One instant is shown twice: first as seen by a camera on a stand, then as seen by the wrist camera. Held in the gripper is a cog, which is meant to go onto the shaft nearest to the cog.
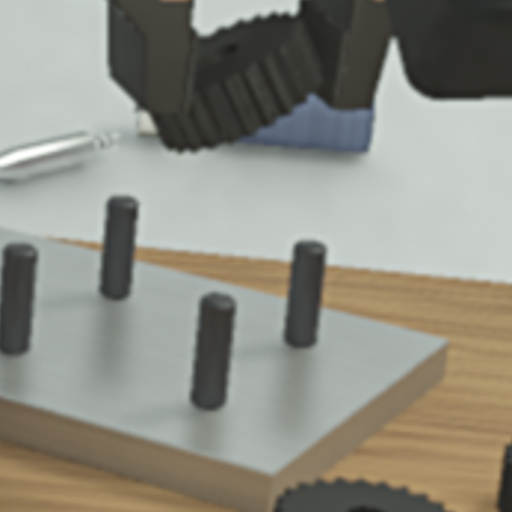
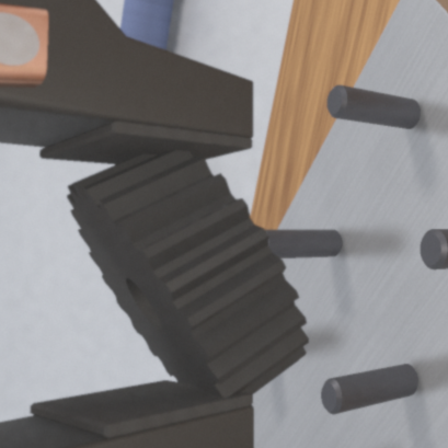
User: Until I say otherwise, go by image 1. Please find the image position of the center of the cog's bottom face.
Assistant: [243, 108]

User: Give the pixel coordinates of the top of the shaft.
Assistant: [218, 297]

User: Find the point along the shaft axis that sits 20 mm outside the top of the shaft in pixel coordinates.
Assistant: [229, 195]

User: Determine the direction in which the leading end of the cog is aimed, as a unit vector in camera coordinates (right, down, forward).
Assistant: [0.42, 0.86, 0.29]

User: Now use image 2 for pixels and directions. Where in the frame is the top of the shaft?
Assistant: [430, 249]

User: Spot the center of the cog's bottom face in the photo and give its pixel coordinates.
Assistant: [229, 256]

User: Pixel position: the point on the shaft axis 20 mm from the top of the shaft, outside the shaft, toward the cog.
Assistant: [333, 252]

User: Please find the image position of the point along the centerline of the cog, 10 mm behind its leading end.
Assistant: [154, 299]

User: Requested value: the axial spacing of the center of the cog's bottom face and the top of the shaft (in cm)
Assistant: 3.78

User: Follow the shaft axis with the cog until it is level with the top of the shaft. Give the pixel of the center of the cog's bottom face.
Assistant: [441, 250]

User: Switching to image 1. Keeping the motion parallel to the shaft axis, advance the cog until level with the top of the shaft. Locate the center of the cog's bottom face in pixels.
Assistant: [223, 302]

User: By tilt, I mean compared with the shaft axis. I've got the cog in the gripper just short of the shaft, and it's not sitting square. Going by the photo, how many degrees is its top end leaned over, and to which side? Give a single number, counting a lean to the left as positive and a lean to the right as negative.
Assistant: 29°

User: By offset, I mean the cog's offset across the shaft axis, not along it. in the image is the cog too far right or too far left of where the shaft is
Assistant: too far right

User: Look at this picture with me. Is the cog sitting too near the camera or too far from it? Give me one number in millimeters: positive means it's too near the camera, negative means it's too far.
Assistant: +2.8 mm

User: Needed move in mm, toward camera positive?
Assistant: -2.8 mm

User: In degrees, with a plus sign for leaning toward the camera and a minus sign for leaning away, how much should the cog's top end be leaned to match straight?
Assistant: -7°
